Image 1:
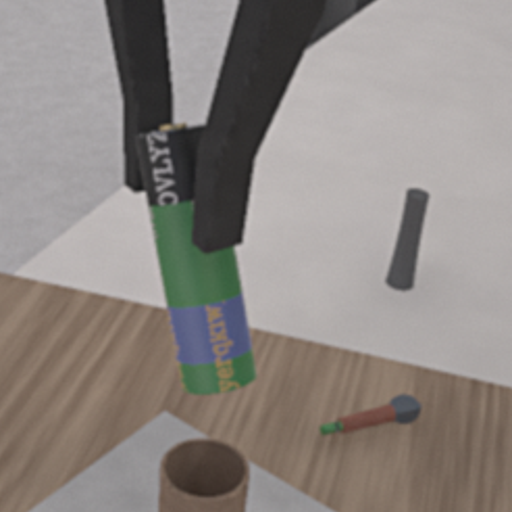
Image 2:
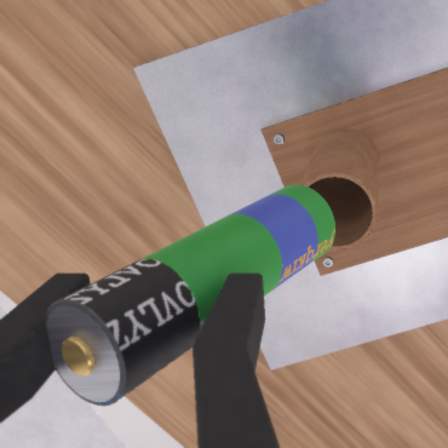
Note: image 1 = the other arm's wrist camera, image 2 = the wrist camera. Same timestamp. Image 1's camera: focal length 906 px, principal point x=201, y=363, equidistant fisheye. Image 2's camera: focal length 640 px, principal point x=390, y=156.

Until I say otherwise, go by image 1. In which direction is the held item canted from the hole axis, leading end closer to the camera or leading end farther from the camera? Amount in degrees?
Closer, 22 degrees

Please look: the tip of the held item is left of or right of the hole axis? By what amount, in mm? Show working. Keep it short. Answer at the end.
Leading end at x=219, y=382, hole at x=205, y=467
Gap along the axis ≈ 23.8 mm
Pushed straight in, it lands at x=213, y=445
Its miss has a component of 6.7 px right
Scale that way ≈ 3.46 px/mm
Offset = 6.7 / 3.46 = 1.9 mm
Final answer: Right, 1.9 mm

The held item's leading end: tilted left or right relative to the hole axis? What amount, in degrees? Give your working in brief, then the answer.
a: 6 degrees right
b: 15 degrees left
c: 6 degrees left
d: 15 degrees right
Leading end at x=219, y=382
50 mm back along its center line: x=187, y=203
If it were straight, that would be at x=233, y=224
The difference has a component of 49.6 px left
At about 3.93 px/mm, that's 49.6 / 3.93 = 12.6 mm
Its tail end leans asin(12.6 / 50) = 15° that way, so its leading end points right
Final answer: d

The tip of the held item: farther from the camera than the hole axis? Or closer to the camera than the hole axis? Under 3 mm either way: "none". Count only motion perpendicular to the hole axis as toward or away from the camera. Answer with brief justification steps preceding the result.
Image 1: leading end at x=219, y=382, hole at x=205, y=467
Image 2: leading end at x=303, y=221, hole at x=335, y=212
Let g be the gap along the axis, d the offset away from image 1's camera, and s the offset to the right in image 1
s ≈ 2.0 mm
In image 1 it looks 23.6 mm out along the axis: 0.71 g + 0.7 d = 23.6
In image 2 it looks -8.0 mm across the axis (right is positive): -0.92 d + 0.4 s = -8.0
Solving: g = 23.8 mm, d = 9.6 mm
Final answer: Farther
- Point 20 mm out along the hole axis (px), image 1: x=209, y=415
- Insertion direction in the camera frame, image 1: [-0.06, 0.78, 0.62]
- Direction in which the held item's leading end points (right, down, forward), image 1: [0.17, 0.95, 0.26]
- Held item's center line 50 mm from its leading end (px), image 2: x=165, y=303
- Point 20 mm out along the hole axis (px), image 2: x=329, y=239
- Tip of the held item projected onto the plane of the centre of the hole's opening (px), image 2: x=313, y=190

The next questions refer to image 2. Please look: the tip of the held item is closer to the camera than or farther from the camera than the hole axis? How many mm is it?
Closer, 5.2 mm

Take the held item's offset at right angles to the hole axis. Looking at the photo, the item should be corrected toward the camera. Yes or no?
No
